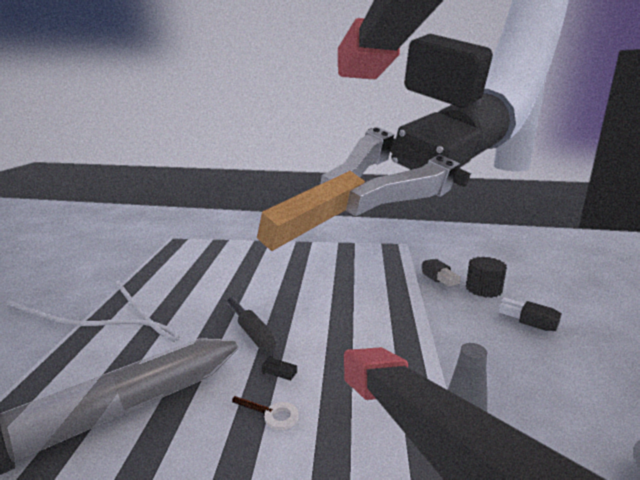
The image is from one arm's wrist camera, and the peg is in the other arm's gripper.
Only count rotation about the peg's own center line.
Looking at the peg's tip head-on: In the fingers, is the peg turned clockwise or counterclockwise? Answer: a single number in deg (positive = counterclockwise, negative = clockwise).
-9

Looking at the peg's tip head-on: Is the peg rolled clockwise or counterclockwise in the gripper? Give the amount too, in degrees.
9° clockwise
